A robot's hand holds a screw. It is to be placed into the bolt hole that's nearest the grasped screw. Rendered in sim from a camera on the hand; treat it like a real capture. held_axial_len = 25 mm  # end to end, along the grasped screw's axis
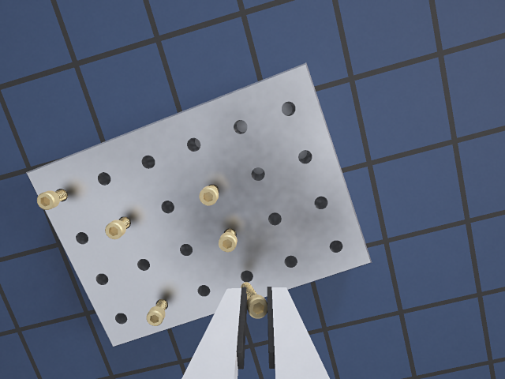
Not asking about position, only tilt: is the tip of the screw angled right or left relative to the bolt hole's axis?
left
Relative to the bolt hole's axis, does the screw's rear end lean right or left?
right
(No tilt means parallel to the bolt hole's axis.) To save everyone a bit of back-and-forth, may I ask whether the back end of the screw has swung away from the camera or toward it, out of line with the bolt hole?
Toward
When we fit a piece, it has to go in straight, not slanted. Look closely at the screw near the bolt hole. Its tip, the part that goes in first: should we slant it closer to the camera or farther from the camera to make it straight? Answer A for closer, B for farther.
A
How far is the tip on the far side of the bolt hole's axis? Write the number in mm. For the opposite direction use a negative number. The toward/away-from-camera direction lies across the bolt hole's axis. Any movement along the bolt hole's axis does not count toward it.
1
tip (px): [245, 287]
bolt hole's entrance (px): [246, 276]
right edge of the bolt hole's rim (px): [253, 277]
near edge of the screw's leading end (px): [246, 282]
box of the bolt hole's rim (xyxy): [240, 270, 253, 282]
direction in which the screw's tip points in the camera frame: [-0.17, 0.02, 0.99]
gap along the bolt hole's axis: 8 mm
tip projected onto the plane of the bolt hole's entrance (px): [246, 278]
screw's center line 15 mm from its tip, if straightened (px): [243, 309]
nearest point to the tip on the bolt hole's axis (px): [245, 285]
